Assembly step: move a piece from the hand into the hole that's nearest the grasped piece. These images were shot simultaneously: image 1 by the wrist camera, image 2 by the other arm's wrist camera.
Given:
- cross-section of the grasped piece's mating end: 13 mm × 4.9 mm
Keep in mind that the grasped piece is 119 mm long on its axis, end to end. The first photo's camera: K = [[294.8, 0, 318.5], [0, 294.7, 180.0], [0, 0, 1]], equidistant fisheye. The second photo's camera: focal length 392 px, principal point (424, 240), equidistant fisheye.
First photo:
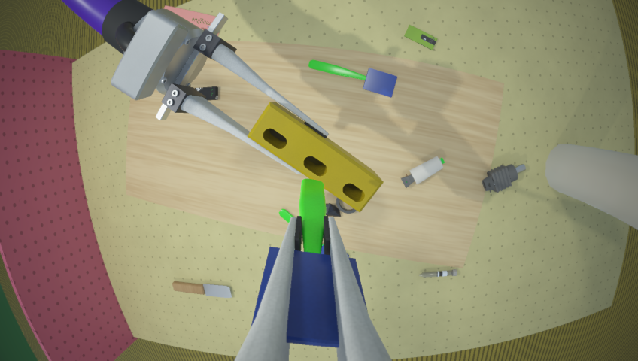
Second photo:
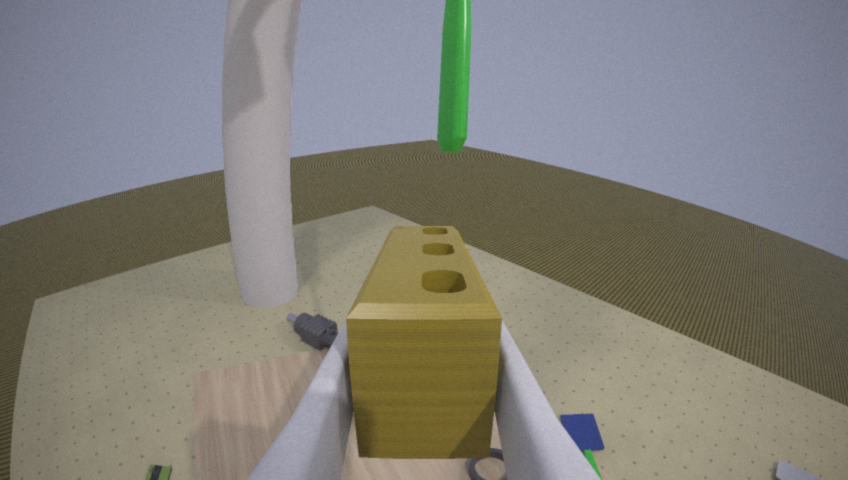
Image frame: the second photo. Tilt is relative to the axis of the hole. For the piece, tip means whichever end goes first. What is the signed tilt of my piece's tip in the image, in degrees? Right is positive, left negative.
-3°
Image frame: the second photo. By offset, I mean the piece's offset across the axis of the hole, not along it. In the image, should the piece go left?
Yes
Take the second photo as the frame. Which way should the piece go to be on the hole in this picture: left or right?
left
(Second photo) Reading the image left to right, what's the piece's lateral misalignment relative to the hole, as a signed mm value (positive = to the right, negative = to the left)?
+4 mm
